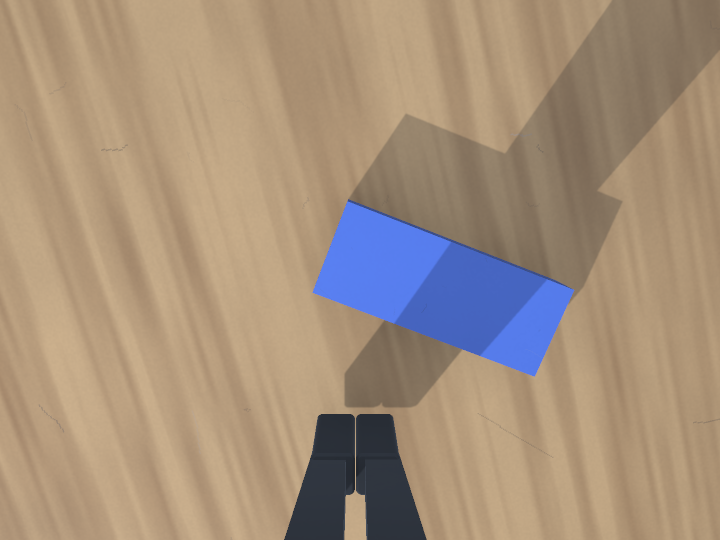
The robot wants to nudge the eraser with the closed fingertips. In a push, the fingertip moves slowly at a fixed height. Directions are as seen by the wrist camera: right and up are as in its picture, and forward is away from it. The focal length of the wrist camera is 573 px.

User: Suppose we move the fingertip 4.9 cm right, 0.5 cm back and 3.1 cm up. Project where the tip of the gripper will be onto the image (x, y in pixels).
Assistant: (565, 302)

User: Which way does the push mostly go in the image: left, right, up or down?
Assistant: right

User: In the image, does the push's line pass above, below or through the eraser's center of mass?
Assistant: Below it

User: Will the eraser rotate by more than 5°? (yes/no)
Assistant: yes
